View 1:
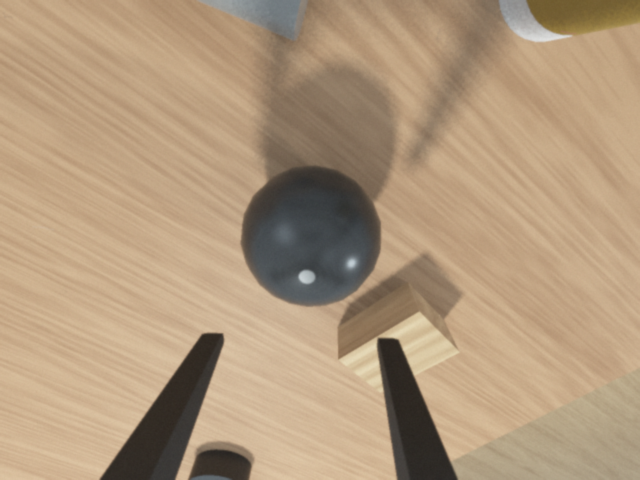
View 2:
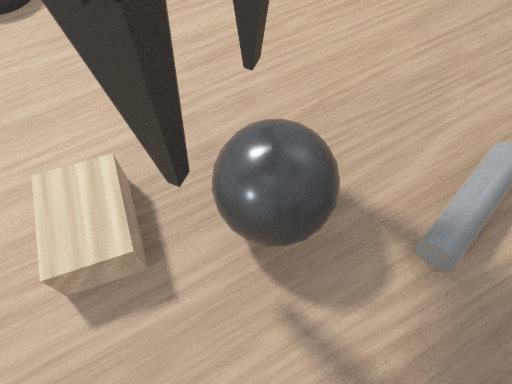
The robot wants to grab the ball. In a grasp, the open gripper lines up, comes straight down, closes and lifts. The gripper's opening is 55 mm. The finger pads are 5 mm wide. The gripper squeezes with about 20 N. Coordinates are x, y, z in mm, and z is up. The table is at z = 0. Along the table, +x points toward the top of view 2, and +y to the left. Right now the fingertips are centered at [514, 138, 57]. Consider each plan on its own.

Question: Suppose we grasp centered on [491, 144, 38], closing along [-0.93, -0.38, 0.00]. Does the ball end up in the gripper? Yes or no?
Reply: No

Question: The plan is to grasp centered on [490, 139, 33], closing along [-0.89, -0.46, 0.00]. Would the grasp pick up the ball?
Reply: No.

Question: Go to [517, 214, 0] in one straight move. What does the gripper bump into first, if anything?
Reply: The block
